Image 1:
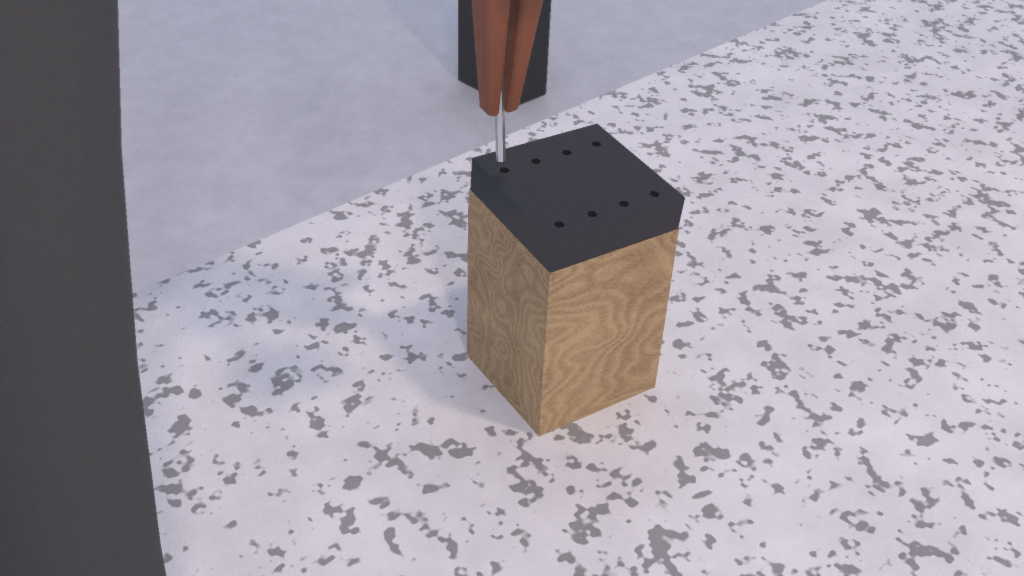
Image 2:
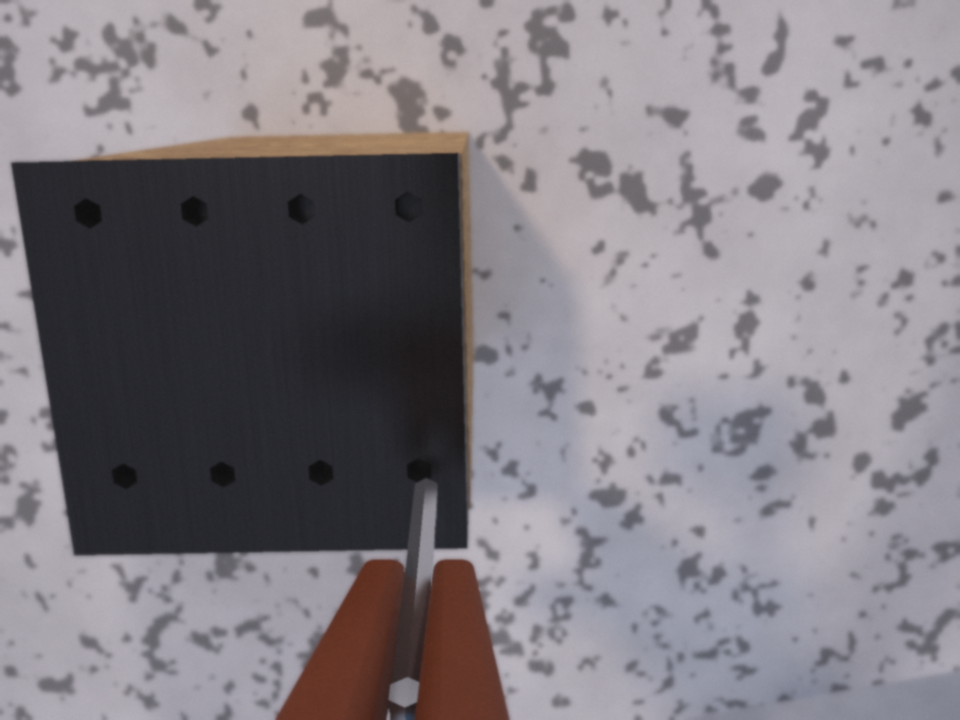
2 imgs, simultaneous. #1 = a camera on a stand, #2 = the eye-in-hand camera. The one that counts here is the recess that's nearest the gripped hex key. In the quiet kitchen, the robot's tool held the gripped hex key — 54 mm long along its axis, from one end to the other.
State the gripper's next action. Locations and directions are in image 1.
Swing the gripped hex key's tail end 5° right and 7° to the near side, pivoting on its leading end. Move the gripped hex key 0.0022 m right. Then push it straight in.
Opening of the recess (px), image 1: [504, 170]
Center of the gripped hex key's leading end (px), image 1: [500, 160]
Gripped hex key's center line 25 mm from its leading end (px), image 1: [499, 114]
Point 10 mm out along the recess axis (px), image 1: [505, 153]
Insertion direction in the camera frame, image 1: [-0.08, 0.76, 0.65]
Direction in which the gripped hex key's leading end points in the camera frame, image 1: [0.01, 0.83, 0.55]
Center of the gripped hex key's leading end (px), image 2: [426, 488]
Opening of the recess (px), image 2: [419, 470]
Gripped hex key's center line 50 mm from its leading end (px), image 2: [407, 697]
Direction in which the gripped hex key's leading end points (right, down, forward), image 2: [-0.02, -0.38, 0.92]
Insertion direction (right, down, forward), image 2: [0.00, -0.24, 0.97]
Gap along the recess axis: 0.0056 m
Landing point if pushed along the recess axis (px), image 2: [428, 476]
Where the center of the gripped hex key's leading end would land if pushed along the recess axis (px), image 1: [500, 169]

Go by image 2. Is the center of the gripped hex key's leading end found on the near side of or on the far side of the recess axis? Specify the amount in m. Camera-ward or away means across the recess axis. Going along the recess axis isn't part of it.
Far side, 0.0009 m

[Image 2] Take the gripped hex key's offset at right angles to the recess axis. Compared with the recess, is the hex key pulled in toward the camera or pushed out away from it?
Pushed out

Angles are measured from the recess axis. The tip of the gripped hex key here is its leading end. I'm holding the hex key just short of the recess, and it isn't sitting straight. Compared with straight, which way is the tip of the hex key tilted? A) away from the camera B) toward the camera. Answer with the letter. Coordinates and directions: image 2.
B

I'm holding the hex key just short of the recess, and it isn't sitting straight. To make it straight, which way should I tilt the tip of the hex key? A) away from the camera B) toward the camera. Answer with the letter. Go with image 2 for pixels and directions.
A
